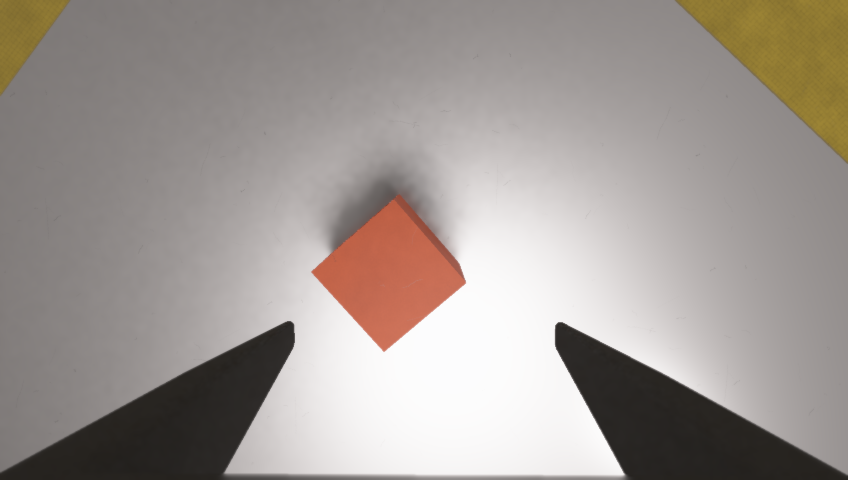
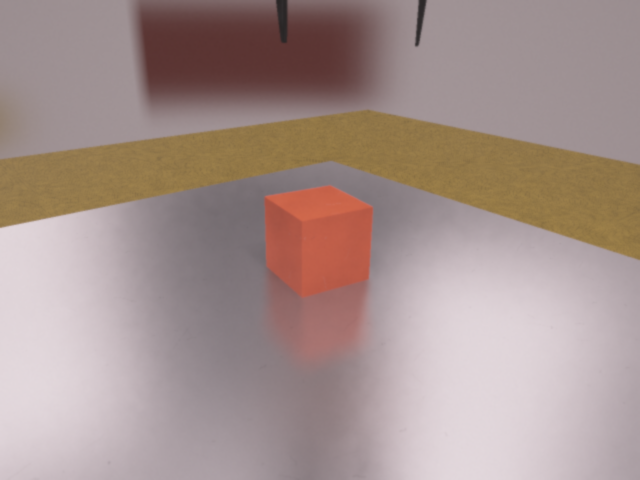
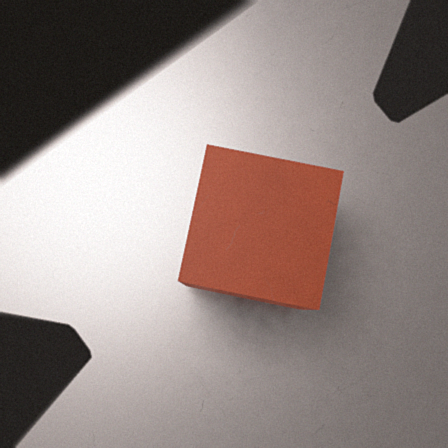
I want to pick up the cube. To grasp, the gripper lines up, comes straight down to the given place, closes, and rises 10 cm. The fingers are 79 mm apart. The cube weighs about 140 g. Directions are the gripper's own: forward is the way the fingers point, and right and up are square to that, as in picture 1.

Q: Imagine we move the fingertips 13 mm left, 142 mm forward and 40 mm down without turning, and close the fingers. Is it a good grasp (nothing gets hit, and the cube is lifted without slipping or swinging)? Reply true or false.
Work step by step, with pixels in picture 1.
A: Open fingertips: (332, 325) and (470, 325)
Their height above the table: 14 mm
Way in: clear.
The fingers overlap it by 41 mm from their tips.
They meet a corner or a slope.
That's too steep for friction to hold.
Answer: false
